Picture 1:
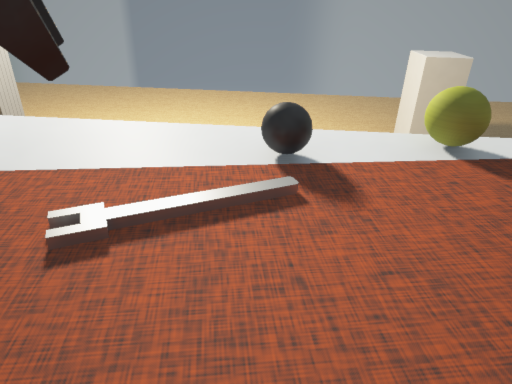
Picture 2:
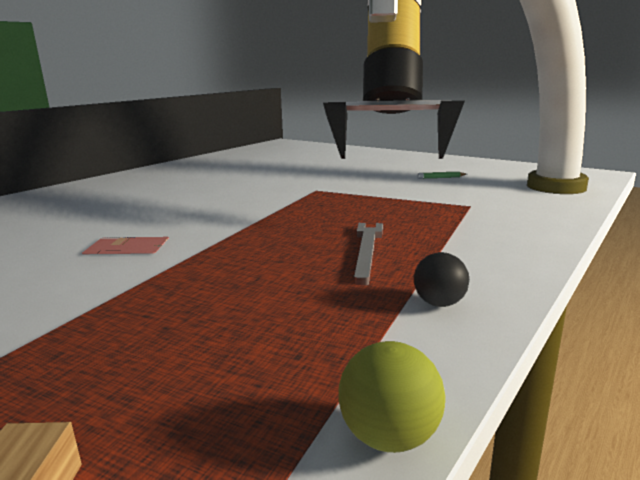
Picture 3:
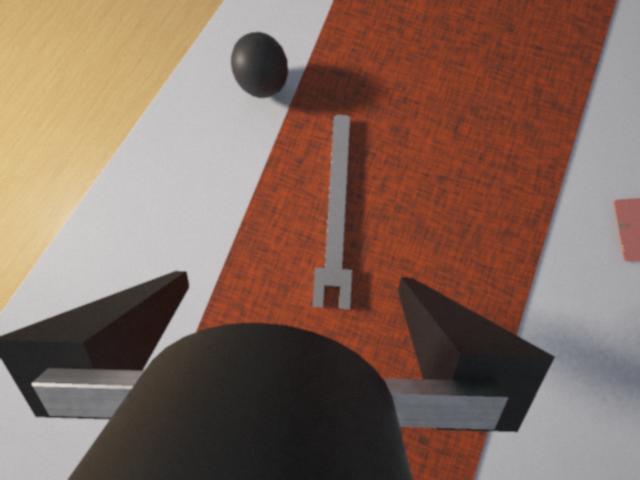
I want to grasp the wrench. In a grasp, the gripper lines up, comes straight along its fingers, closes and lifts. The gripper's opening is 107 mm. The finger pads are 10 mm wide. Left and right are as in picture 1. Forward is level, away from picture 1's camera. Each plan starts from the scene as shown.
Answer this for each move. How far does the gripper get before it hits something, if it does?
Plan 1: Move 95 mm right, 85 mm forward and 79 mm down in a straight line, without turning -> All the way
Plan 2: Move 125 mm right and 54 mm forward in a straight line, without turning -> All the way
